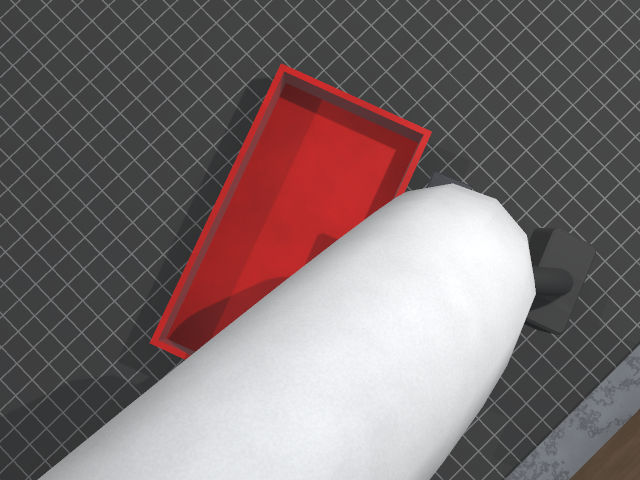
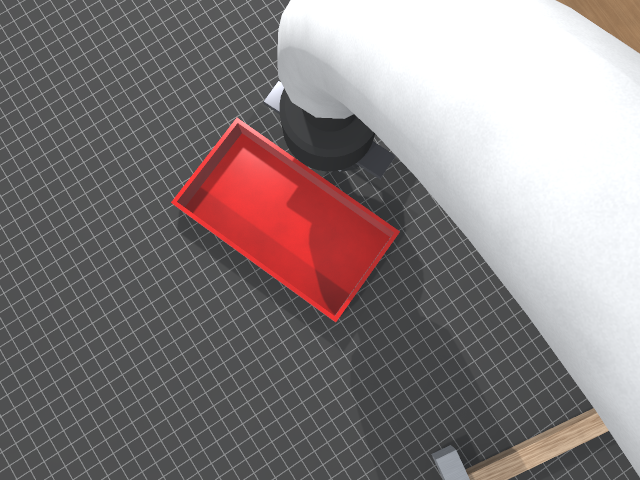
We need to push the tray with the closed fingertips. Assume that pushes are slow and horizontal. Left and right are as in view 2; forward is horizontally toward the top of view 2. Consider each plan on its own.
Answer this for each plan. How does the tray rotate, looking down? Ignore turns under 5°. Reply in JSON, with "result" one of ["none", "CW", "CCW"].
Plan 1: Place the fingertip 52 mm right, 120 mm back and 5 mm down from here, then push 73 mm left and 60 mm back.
{"result": "CW"}
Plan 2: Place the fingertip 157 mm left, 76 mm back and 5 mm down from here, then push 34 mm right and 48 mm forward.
{"result": "CW"}
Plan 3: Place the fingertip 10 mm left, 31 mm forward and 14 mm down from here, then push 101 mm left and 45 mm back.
{"result": "CCW"}
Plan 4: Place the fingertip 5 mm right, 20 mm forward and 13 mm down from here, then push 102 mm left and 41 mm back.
{"result": "CCW"}
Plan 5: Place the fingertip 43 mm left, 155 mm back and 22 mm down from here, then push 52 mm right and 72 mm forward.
{"result": "CCW"}
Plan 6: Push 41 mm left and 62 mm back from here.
{"result": "none"}
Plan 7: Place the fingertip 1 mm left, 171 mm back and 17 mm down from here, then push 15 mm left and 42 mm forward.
{"result": "CCW"}
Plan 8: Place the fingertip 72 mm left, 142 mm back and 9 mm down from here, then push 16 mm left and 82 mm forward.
{"result": "CW"}
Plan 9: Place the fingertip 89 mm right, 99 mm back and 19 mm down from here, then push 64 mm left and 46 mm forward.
{"result": "CCW"}
